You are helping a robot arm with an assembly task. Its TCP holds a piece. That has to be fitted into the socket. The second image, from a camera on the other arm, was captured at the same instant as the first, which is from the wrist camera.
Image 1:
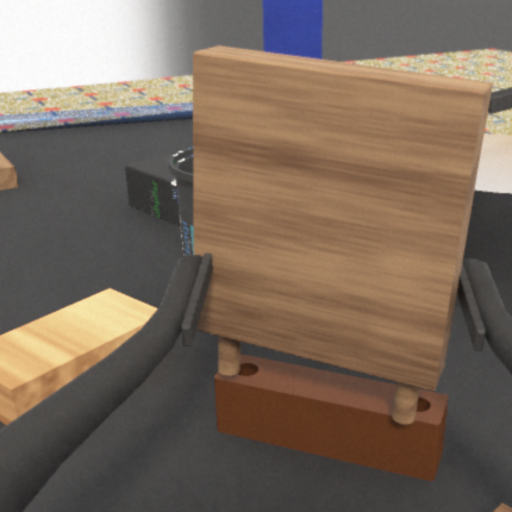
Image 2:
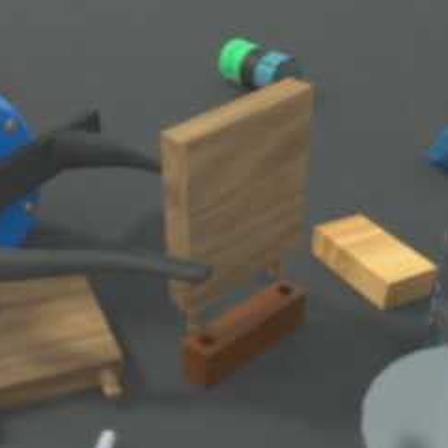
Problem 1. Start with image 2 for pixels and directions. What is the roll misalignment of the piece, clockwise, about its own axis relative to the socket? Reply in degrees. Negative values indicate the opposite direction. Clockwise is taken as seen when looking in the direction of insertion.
1
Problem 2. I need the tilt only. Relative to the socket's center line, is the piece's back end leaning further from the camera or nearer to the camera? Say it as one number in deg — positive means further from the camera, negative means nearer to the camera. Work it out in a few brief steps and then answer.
If it were straight, the piece would be seen about 54° from end-on
It's seen about 51° from end-on
Its back end leans 54 - 51 = 3° nearer to the camera, so its tip points further from the camera
Answer: -3
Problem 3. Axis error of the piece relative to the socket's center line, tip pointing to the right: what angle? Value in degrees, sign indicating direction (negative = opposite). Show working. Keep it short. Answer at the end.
Tip at (237, 301)
50 mm back along its center line: (240, 165)
If it were straight, that would be at (245, 161)
The difference has a component of 4.5 px to the left
At about 3.49 px/mm, that's 4.5 / 3.49 = 1.3 mm
Its back end leans asin(1.3 / 50) = 1° that way, so its tip points to the right
Answer: 1
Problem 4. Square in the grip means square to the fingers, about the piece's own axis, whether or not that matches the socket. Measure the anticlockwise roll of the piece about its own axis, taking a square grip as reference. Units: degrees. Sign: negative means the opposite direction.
-20
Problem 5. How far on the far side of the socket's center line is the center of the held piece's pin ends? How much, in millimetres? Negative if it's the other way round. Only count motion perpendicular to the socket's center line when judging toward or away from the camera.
5.1
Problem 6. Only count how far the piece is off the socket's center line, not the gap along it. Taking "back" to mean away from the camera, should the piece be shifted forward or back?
forward
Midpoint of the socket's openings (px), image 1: (329, 386)
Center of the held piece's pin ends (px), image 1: (312, 394)
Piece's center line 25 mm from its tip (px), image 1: (321, 288)
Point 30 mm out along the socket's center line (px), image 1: (331, 259)
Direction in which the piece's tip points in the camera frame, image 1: [-0.07, 0.90, 0.43]
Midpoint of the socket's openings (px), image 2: (247, 314)
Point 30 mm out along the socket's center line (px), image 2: (253, 235)
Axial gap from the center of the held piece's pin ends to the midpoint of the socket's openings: 1.3 mm
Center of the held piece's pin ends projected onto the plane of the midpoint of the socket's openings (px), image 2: (237, 304)
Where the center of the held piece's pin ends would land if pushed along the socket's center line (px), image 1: (312, 399)
